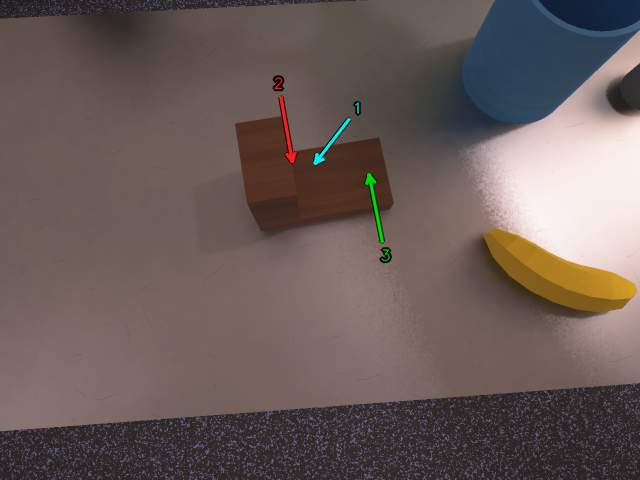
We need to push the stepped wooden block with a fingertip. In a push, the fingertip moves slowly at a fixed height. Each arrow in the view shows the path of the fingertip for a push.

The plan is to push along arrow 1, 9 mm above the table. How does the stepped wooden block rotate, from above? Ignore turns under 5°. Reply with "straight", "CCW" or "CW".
CW

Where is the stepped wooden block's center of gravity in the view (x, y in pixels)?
(296, 180)
